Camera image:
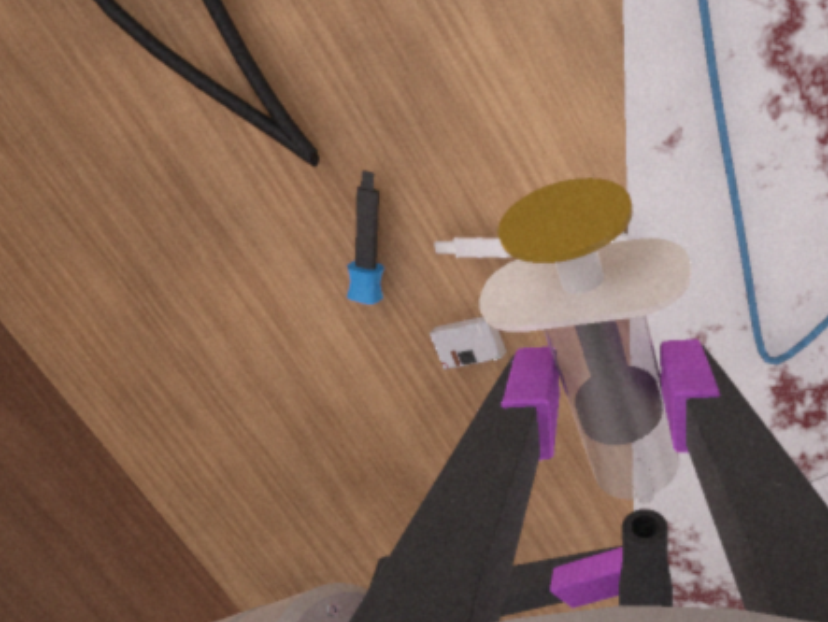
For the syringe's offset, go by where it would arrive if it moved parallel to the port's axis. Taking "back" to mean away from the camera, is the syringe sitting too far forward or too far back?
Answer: too far back

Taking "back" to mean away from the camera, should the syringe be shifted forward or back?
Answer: forward

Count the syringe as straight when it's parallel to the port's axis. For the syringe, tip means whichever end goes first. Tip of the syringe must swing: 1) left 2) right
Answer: 1

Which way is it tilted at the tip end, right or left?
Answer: right

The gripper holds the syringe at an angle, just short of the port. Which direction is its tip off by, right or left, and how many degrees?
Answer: Right, 10 degrees
